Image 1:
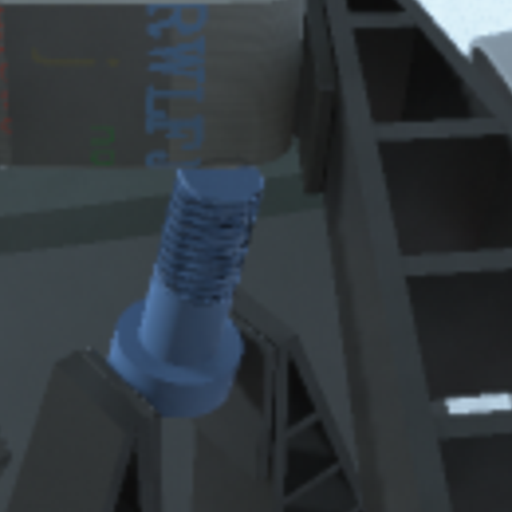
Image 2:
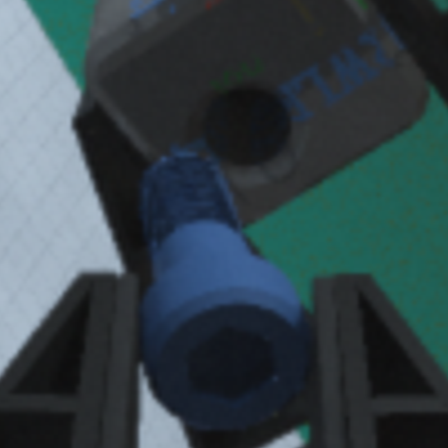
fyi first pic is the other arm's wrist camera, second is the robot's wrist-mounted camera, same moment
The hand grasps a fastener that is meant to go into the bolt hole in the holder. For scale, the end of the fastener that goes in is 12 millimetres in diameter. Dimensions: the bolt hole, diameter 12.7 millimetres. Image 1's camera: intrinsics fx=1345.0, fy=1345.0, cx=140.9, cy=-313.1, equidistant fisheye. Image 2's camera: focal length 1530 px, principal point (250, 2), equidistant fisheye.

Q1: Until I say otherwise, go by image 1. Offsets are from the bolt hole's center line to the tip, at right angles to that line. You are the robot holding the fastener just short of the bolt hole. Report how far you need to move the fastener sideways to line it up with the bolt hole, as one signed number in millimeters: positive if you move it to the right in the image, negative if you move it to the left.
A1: -6.7 mm

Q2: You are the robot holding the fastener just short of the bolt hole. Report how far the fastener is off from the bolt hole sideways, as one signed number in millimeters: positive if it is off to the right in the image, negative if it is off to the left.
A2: +6.7 mm

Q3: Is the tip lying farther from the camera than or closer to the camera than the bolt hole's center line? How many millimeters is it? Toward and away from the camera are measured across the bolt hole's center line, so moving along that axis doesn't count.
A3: 5.2 mm farther

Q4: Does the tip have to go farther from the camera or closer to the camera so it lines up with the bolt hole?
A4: Closer

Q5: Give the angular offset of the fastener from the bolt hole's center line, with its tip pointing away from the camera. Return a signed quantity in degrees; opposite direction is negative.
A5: +3

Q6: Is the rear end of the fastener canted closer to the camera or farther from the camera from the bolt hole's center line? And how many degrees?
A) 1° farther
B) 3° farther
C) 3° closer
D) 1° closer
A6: C

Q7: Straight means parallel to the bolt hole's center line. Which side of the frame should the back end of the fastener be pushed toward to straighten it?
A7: Right

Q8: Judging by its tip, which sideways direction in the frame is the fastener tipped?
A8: Right
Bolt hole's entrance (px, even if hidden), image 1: (171, 107)
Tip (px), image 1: (221, 175)
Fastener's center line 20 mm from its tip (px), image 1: (194, 282)
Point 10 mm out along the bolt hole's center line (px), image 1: (170, 168)
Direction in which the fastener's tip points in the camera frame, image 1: [0.16, -0.94, -0.30]
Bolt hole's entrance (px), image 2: (246, 134)
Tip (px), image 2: (182, 193)
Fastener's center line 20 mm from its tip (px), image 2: (204, 271)
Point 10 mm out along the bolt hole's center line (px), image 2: (247, 170)
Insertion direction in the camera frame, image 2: [-0.01, -0.41, 0.91]
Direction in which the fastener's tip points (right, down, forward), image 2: [-0.17, -0.35, 0.92]
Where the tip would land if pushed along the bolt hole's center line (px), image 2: (185, 135)
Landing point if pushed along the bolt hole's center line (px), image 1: (226, 83)

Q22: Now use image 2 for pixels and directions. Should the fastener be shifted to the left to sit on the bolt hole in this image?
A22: No

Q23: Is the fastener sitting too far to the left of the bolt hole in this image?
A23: Yes

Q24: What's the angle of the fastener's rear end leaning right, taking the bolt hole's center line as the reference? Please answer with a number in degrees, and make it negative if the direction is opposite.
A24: +9

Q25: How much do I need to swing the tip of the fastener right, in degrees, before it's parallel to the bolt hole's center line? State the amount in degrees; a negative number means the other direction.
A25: +9
